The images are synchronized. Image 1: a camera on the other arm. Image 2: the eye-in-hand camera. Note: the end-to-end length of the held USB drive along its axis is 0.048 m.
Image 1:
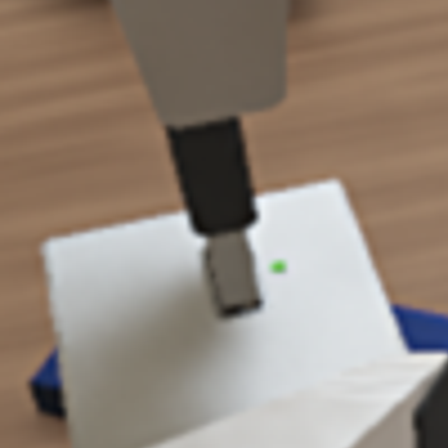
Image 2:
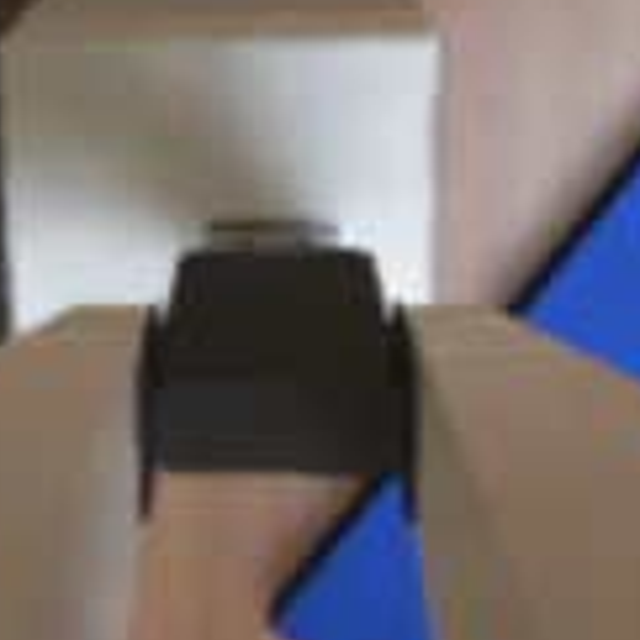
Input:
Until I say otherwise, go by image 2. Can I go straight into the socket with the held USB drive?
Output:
Yes. It's lined up and straight, so push it straight in.
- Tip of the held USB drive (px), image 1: [232, 272]
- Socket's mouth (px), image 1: [234, 278]
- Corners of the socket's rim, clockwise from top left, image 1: [204, 250], [245, 241], [265, 307], [222, 316]
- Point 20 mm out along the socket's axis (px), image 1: [203, 135]
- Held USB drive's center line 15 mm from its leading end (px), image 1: [209, 166]
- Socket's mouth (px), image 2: [275, 249]
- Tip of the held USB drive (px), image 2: [275, 251]
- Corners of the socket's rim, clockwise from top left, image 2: [210, 225], [340, 224], [339, 272], [211, 273]
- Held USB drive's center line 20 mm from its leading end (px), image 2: [275, 311]
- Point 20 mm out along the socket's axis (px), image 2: [275, 308]
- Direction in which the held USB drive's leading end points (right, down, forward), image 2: [0.11, -0.29, 0.95]
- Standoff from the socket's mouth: 1 mm
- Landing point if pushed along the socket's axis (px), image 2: [275, 249]
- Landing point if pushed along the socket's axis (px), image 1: [234, 278]
